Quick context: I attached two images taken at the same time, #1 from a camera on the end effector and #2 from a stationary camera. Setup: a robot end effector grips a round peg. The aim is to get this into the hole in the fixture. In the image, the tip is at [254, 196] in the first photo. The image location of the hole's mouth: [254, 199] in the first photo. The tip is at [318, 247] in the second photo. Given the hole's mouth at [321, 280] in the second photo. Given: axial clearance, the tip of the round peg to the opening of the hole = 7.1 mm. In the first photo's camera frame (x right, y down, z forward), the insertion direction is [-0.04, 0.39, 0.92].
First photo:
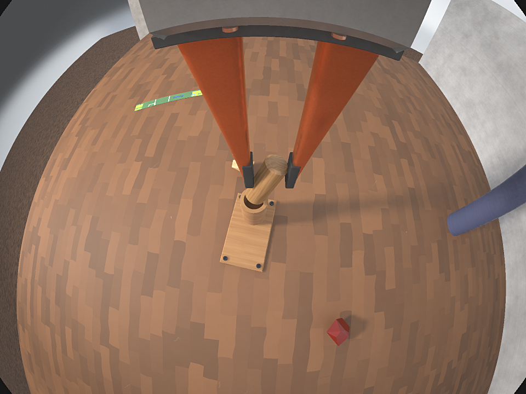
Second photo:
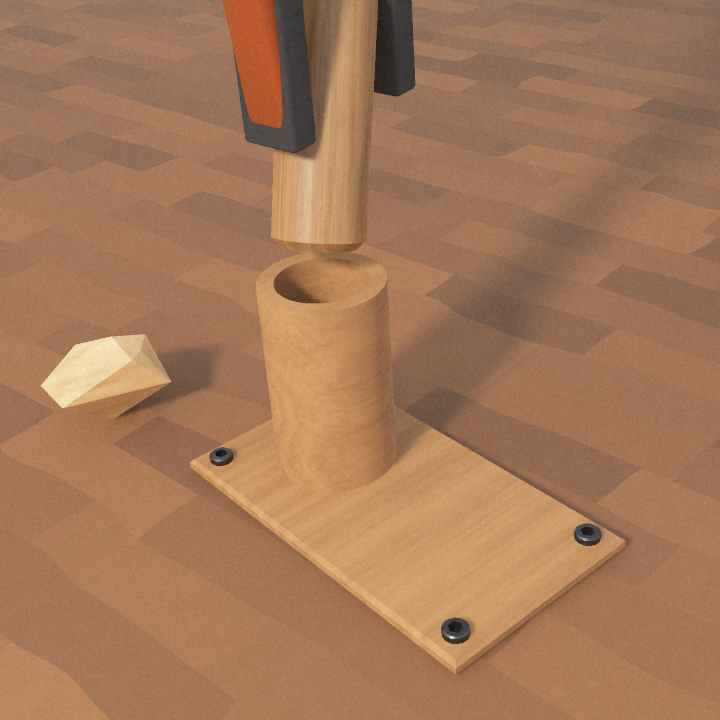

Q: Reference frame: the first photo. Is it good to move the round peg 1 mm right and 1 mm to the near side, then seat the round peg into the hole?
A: Not yet. That move goes the wrong way. Swing the round peg's upper end 19° left and 7° to the near side, pivoting on its tip. Shift the round peg 1 mm left and 1 mm to the near side. Then guide it straight in.
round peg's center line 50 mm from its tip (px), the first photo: [276, 164]
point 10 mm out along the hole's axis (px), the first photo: [254, 195]
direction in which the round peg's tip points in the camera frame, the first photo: [-0.37, 0.47, 0.80]
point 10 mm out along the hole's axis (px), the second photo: [317, 237]
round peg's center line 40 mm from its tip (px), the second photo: [326, 48]
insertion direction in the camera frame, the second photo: [0.06, 0.85, 0.53]
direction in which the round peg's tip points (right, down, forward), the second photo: [-0.05, 0.97, 0.22]
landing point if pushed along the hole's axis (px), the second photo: [321, 278]
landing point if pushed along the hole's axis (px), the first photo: [254, 199]
